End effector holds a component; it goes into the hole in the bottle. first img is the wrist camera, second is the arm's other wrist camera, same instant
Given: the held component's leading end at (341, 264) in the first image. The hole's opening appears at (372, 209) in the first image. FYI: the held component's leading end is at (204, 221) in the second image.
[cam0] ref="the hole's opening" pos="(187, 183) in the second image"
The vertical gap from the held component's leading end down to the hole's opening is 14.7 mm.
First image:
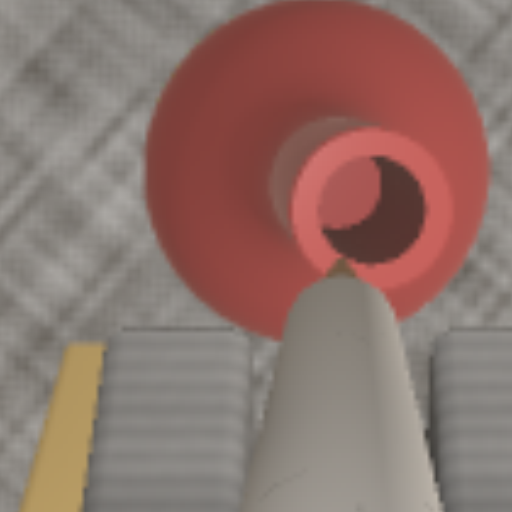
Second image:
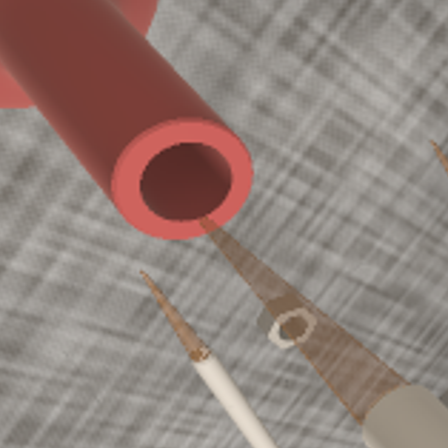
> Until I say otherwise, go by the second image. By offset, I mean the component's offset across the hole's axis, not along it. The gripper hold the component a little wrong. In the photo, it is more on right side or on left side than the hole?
Left side

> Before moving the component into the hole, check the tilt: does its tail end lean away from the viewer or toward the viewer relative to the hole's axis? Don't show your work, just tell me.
Toward

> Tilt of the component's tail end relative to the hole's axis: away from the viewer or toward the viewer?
Toward

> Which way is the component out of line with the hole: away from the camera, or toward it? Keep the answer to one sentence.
It is out of line toward the camera.

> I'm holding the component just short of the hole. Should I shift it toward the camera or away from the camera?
I should shift it away from the camera.
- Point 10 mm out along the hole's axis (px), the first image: (383, 218)
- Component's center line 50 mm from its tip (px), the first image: (341, 354)
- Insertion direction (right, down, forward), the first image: [-0.09, 0.04, 0.99]
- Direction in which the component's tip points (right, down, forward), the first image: [0.00, 0.04, 1.00]
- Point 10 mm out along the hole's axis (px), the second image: (223, 224)
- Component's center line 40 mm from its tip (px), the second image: (390, 409)
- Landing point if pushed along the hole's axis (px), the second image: (149, 157)
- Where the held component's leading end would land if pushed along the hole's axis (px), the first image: (328, 247)

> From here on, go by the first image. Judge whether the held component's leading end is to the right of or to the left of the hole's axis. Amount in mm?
Left, 4.7 mm

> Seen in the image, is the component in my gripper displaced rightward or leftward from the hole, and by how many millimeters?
Leftward, 4.7 mm

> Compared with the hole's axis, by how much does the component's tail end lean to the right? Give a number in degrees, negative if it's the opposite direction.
-5

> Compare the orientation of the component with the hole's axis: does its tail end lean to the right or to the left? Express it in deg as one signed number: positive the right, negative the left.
-5
